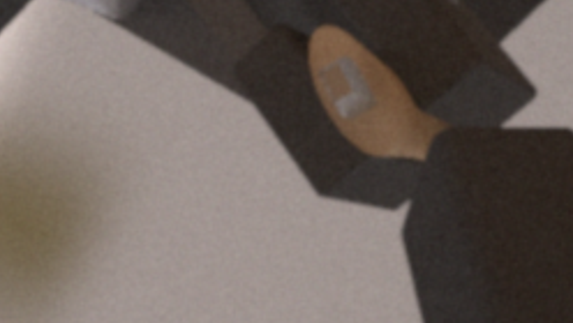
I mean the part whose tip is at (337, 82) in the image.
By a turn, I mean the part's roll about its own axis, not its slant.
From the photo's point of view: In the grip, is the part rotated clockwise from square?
Yes
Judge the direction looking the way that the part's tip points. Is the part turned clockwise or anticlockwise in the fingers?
Anticlockwise
